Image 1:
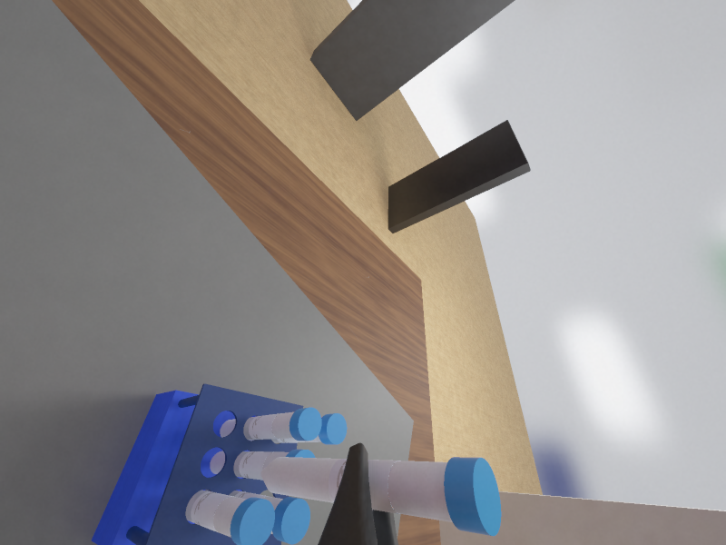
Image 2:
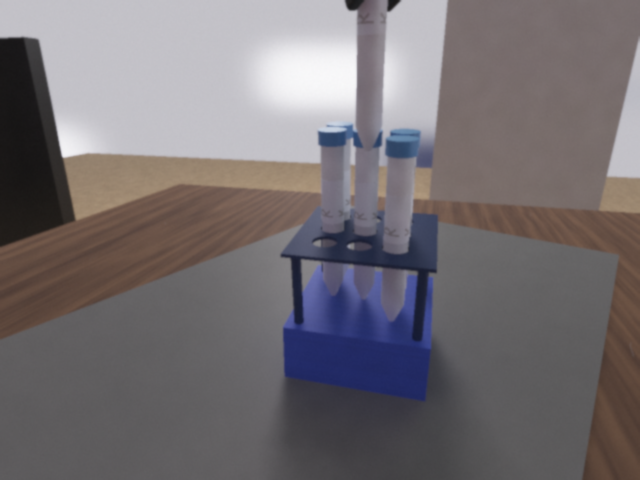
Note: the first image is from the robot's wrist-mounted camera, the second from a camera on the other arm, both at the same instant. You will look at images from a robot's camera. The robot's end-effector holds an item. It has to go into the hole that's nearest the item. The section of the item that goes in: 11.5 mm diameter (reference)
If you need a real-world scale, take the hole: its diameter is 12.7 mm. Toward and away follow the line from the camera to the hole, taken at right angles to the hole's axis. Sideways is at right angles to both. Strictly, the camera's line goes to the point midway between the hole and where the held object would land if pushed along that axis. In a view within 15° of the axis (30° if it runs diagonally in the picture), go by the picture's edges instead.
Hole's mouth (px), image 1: x=214, y=462
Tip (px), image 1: x=263, y=473
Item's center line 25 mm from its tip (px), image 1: x=301, y=476
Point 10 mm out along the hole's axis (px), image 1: x=223, y=462
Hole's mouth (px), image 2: x=359, y=244
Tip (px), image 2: x=367, y=150
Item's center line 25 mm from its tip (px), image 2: x=369, y=90
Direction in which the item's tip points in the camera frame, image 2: [0.02, 0.91, 0.40]
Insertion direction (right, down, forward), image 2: [0.02, 0.91, 0.41]
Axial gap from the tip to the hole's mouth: 45.0 mm
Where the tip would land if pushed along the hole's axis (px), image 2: x=365, y=243
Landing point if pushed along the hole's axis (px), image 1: x=215, y=468
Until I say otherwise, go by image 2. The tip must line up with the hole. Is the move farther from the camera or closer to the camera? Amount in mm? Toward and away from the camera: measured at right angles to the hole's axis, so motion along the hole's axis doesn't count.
1.5 mm closer
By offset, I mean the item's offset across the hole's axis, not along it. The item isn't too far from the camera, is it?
Yes, it is.
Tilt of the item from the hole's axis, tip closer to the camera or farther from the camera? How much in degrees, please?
1 degree closer
